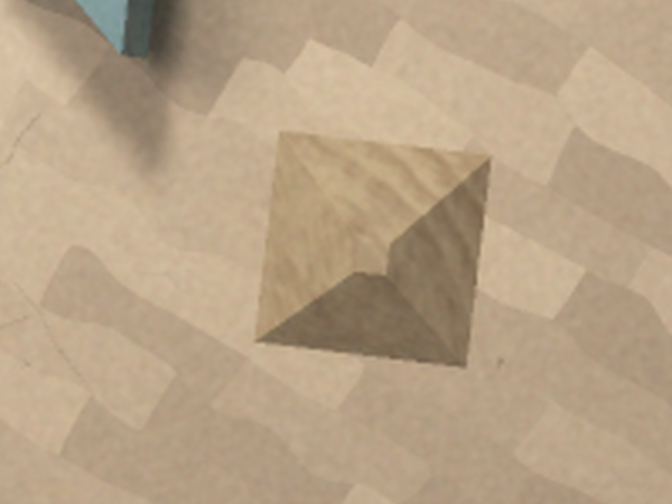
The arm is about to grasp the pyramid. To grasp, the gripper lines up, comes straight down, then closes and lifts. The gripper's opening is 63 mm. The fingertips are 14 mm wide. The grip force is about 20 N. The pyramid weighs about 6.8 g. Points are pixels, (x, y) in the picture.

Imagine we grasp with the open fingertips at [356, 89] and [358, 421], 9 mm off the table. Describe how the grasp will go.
It slips out of the fingers as they lift.
